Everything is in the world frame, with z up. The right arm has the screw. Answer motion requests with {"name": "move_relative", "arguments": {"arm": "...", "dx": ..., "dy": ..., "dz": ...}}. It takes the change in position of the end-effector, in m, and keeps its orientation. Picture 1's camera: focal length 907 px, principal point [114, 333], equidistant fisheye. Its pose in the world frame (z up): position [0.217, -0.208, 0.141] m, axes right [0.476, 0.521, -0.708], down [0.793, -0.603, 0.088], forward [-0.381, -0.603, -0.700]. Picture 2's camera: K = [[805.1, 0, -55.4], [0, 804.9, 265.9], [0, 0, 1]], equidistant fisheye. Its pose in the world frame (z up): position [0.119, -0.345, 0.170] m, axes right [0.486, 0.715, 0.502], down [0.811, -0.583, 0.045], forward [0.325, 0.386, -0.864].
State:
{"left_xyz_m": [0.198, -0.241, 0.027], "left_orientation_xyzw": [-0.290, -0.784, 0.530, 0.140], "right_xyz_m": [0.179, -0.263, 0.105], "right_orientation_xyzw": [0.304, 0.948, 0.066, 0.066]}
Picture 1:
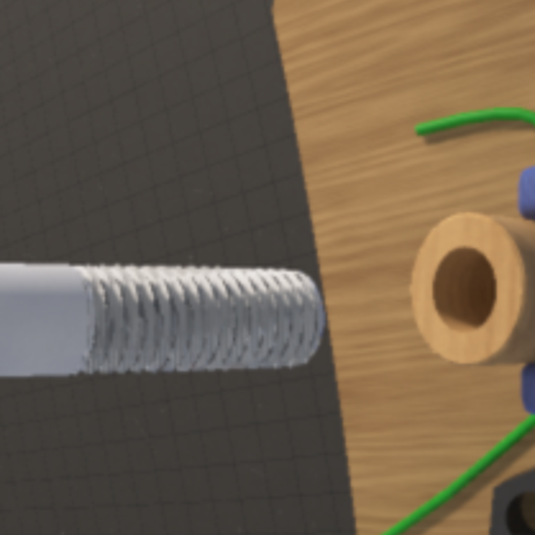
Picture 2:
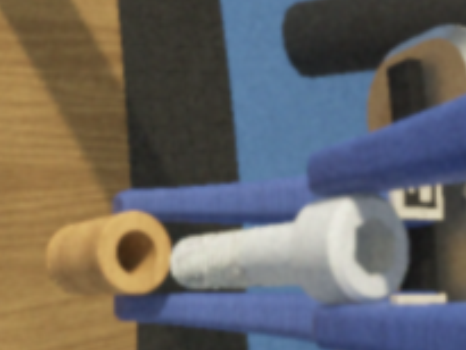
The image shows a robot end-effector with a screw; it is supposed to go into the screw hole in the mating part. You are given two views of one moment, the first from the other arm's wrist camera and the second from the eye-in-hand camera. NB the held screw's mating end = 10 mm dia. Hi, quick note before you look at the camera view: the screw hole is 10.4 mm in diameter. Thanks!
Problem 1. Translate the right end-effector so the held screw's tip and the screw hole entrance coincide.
{"name": "move_relative", "arguments": {"arm": "right", "dx": 0.004, "dy": 0.008, "dz": -0.025}}

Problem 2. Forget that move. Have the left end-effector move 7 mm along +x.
{"name": "move_relative", "arguments": {"arm": "left", "dx": 0.007, "dy": 0.000, "dz": 0.000}}
